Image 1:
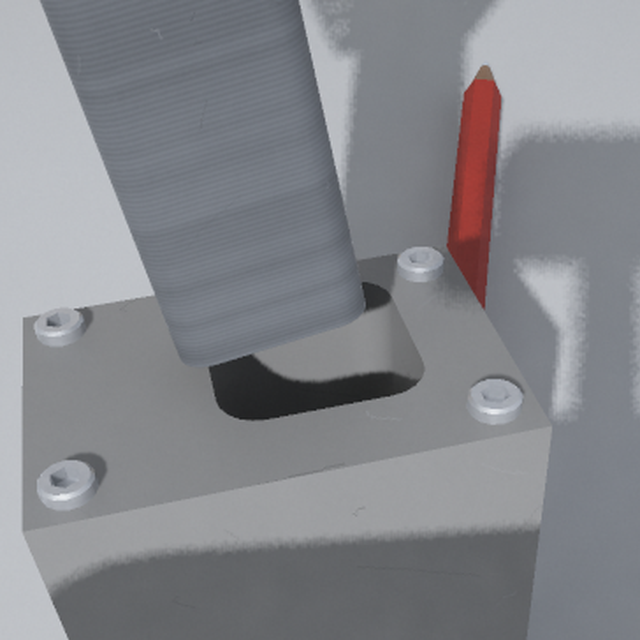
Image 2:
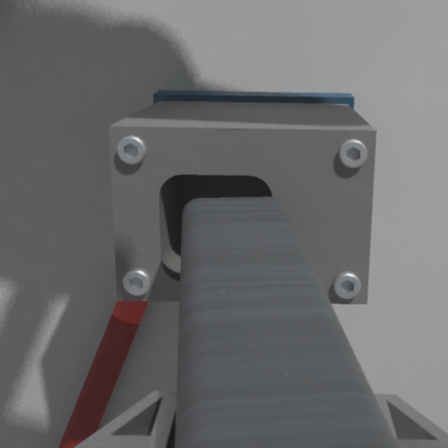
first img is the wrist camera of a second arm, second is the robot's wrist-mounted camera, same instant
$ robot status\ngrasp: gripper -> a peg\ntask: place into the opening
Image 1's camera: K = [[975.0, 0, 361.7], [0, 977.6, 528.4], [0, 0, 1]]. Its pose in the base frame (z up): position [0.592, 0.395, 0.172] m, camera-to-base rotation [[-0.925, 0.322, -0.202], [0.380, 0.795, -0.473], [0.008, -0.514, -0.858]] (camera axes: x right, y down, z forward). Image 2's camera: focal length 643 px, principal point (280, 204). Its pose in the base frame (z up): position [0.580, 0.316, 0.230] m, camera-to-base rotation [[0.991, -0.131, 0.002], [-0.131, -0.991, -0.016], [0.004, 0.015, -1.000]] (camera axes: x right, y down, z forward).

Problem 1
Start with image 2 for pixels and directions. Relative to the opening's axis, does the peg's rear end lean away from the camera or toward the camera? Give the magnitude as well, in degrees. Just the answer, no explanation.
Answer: 0.9 deg away

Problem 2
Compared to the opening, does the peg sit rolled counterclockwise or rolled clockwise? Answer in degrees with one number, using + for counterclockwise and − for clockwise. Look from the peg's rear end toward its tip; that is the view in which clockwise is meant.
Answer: 0.0
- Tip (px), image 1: (262, 297)
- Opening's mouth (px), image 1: (308, 345)
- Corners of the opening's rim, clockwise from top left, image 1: (195, 308), (381, 275), (435, 387), (221, 428)
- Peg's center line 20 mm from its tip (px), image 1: (217, 150)
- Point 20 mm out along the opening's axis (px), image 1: (294, 209)
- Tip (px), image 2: (234, 246)
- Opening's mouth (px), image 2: (216, 229)
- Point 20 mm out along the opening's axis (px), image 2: (207, 256)
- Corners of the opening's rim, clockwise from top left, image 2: (158, 174), (272, 175), (271, 283), (161, 281)
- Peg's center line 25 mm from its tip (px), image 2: (243, 291)
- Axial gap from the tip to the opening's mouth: 7.4 mm
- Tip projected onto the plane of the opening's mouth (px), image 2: (236, 237)
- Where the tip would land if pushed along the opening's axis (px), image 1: (269, 344)
